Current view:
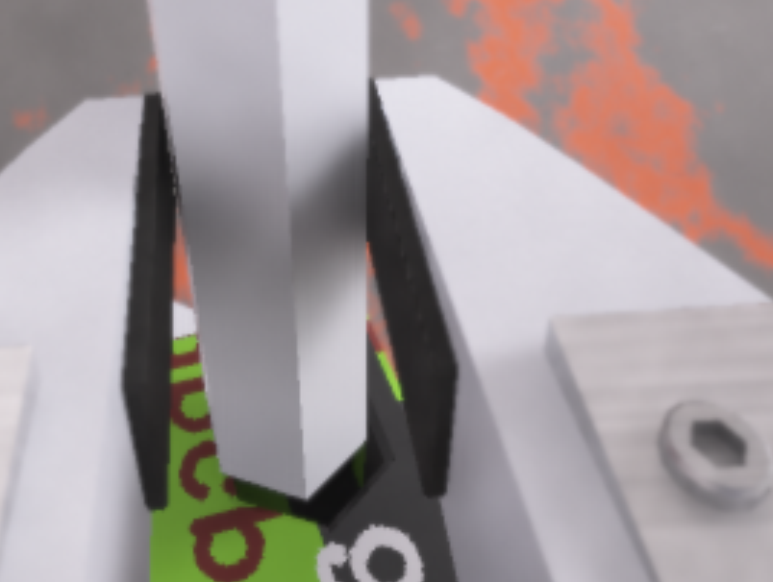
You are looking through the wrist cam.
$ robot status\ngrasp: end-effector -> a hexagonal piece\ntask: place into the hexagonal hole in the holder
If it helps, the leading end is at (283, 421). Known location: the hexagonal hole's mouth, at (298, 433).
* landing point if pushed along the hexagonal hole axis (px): (284, 436)
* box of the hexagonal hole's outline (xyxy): [219, 361, 380, 518]
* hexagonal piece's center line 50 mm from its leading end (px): (256, 63)

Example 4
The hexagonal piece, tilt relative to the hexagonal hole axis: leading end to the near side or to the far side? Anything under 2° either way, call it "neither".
neither
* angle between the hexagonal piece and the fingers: 89°

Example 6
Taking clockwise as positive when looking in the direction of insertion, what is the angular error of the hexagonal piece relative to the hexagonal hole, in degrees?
2°
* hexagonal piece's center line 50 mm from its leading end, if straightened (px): (262, 61)
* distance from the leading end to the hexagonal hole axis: 1.6 mm
